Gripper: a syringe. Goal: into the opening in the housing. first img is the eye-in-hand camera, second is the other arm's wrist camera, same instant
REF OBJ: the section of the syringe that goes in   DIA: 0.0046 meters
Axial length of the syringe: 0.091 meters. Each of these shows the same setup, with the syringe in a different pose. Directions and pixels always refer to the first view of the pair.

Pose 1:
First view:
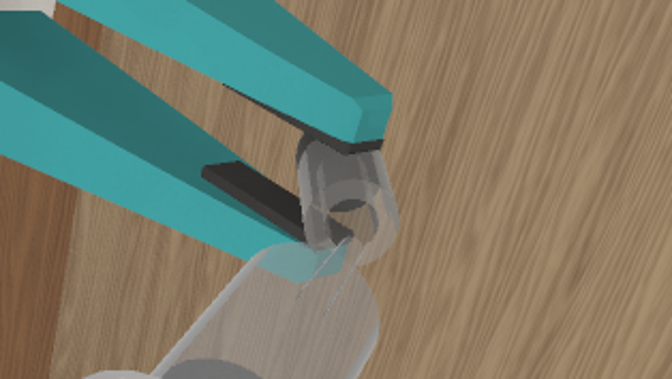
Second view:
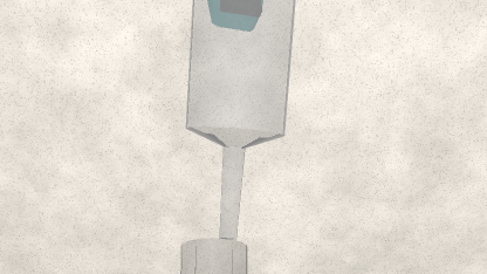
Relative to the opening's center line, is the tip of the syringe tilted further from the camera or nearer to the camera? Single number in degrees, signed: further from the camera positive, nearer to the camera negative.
6

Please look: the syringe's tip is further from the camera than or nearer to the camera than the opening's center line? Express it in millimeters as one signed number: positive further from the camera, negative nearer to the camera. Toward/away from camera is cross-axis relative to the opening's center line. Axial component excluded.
3
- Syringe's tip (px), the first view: (351, 248)

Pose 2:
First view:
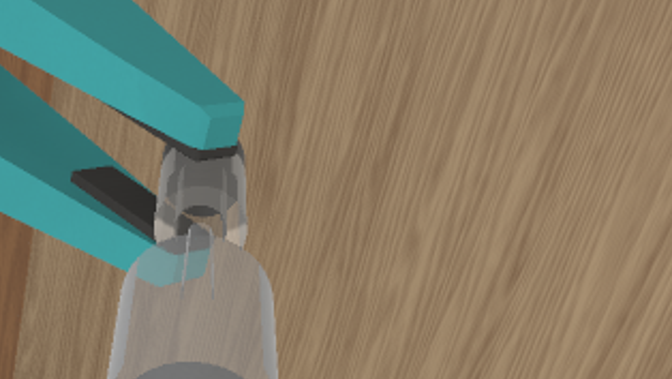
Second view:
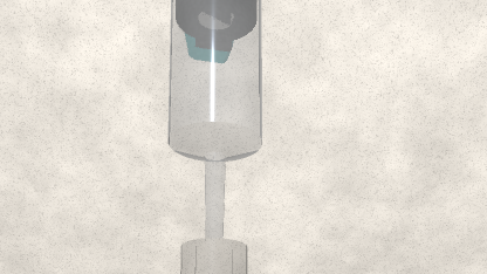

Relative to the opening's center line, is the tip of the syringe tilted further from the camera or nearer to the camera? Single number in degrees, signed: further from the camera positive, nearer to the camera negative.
0

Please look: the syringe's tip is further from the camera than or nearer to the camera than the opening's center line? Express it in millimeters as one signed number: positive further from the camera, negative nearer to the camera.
0
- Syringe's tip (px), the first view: (200, 234)

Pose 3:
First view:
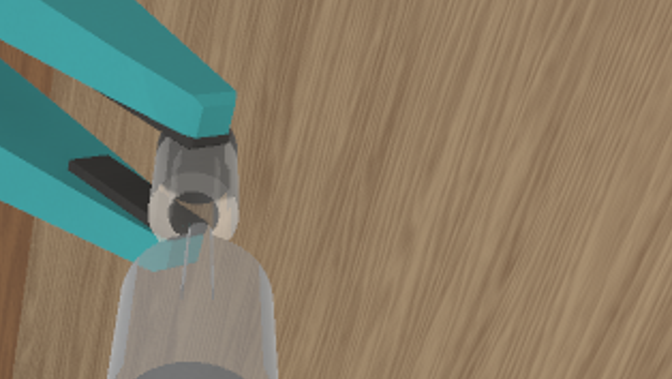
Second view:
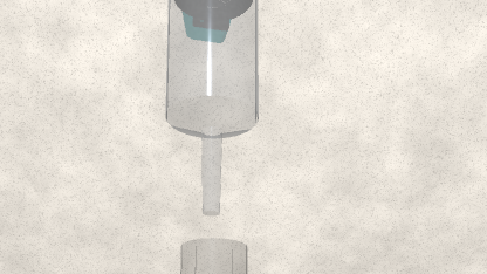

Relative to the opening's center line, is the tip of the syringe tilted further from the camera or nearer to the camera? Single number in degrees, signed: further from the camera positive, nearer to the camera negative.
0

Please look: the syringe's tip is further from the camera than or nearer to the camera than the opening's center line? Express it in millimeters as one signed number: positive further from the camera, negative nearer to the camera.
-1
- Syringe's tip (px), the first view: (200, 233)
